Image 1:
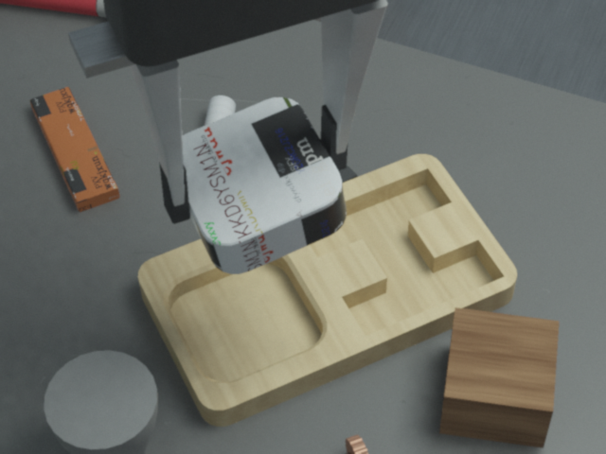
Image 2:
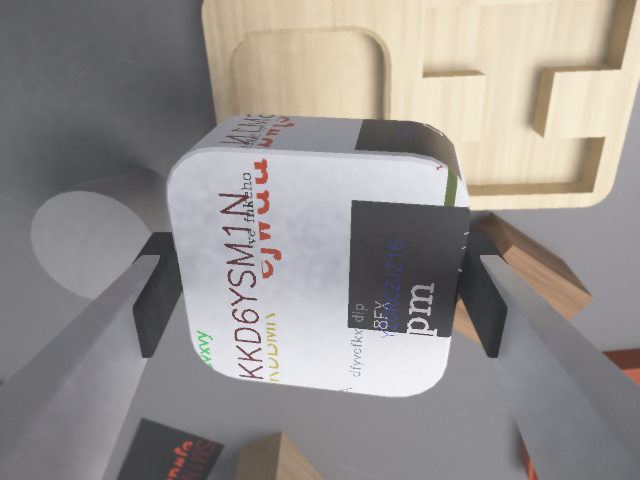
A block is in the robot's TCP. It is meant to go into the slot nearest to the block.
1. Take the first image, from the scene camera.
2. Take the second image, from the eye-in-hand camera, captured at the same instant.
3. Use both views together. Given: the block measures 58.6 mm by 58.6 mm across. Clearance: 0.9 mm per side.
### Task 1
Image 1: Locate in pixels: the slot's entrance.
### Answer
(244, 311)
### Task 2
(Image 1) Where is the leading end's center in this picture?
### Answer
(261, 200)
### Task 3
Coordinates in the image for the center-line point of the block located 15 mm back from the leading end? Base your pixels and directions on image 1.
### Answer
(256, 179)
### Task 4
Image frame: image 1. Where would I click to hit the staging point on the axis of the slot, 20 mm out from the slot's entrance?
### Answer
(242, 287)
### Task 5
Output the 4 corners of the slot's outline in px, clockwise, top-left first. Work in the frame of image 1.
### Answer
(159, 287), (275, 241), (332, 336), (211, 387)
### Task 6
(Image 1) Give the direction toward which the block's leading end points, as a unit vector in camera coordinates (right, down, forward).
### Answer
[0.12, 0.53, 0.84]
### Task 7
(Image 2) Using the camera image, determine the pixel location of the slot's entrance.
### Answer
(309, 115)
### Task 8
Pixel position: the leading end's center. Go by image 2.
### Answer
(328, 234)
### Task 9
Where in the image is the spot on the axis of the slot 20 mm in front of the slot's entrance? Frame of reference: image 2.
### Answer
(306, 129)
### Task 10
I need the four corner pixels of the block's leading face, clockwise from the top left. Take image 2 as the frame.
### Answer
(203, 114), (463, 125), (433, 335), (228, 314)
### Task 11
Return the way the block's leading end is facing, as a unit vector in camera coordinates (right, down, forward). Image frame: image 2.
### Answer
[0.16, -0.49, 0.86]
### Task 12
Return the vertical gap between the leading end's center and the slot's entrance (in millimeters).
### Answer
88.2
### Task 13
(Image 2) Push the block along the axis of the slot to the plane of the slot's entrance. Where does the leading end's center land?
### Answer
(332, 134)
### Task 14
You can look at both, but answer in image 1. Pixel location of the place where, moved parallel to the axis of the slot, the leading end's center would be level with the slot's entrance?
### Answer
(269, 317)
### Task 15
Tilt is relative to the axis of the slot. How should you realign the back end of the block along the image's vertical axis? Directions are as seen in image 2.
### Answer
Tilt it up
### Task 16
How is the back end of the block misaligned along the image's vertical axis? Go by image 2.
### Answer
Tilted down
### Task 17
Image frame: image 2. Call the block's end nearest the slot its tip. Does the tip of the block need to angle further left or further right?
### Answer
Further left
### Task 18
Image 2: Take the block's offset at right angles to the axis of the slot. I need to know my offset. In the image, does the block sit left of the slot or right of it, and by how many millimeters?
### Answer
Right of it, 9.2 mm
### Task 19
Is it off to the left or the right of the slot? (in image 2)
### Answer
right
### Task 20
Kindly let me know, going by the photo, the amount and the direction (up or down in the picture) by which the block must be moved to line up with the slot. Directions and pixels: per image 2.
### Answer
Up, 7.7 mm
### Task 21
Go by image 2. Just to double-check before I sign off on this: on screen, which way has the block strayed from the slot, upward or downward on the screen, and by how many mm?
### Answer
Downward, 7.7 mm
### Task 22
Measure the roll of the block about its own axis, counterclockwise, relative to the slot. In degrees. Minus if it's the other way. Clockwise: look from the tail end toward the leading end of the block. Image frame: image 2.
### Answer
-2.6
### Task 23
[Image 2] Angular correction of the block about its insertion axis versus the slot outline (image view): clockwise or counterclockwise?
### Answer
counterclockwise
